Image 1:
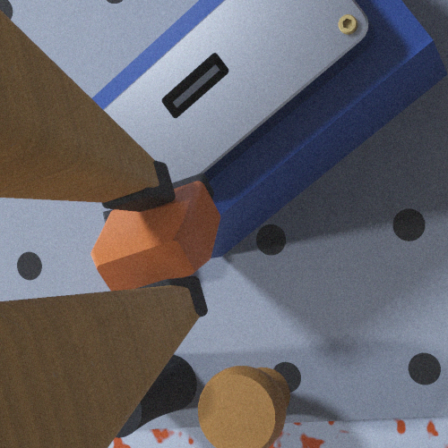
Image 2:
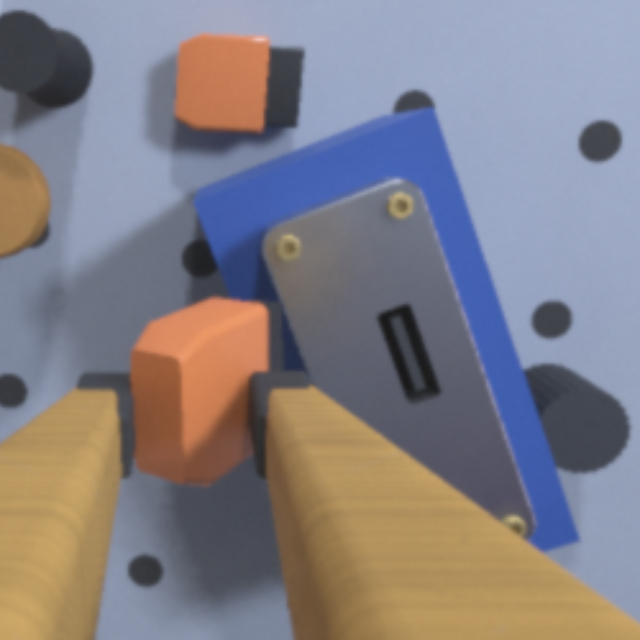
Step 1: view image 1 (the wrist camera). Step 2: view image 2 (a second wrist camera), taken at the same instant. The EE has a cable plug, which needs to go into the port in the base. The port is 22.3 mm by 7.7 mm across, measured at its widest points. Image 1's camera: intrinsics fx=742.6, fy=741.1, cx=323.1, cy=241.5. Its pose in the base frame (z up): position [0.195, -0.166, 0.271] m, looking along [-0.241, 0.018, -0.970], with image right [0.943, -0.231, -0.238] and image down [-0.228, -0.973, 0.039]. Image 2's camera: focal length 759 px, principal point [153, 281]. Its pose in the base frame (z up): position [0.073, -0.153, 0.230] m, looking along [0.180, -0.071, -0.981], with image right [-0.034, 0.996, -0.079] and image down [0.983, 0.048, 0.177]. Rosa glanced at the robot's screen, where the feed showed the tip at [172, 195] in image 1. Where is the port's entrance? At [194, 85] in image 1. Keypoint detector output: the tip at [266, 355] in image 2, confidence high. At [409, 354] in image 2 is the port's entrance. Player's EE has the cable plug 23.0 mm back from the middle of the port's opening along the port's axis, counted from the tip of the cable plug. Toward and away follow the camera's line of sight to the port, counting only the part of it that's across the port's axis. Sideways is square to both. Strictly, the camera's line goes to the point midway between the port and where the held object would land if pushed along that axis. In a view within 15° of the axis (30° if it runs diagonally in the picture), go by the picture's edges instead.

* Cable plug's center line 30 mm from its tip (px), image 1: [149, 258]
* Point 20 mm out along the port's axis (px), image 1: [164, 73]
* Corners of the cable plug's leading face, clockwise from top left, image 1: [130, 197], [203, 171], [215, 194], [143, 219]
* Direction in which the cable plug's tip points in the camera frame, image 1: [0.01, -0.54, 0.84]
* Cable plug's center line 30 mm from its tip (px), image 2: [174, 406]
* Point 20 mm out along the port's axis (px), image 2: [435, 382]
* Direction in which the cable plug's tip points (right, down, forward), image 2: [0.60, -0.20, 0.77]
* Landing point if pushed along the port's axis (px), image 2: [259, 327]
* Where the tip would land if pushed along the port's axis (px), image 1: [206, 197]
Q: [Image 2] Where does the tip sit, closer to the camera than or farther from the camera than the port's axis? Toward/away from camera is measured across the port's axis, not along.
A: Closer
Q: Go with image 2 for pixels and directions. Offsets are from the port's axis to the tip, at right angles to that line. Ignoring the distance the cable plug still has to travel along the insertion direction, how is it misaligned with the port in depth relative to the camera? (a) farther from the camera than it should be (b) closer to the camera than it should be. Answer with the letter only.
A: b
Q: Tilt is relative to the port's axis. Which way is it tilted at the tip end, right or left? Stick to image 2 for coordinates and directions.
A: right
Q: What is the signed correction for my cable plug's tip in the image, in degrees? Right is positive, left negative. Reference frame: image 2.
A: -29°
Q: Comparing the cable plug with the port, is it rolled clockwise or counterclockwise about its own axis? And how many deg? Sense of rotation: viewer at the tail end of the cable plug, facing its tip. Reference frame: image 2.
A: Clockwise, 20°
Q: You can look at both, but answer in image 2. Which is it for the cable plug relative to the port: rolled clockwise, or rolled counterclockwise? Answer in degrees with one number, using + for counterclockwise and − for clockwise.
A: -20
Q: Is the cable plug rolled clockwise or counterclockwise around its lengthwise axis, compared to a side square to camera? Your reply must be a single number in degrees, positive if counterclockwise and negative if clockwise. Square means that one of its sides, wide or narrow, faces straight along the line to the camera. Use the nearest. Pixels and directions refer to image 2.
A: -34
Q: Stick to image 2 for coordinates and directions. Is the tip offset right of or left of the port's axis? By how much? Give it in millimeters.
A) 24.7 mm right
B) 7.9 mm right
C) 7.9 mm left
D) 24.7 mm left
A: D
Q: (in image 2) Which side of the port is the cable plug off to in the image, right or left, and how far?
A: Left, 24.7 mm
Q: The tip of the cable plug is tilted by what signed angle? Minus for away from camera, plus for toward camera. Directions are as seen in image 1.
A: -20°
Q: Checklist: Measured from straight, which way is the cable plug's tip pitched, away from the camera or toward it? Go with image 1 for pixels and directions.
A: The tip is pitched 20° away from the camera.
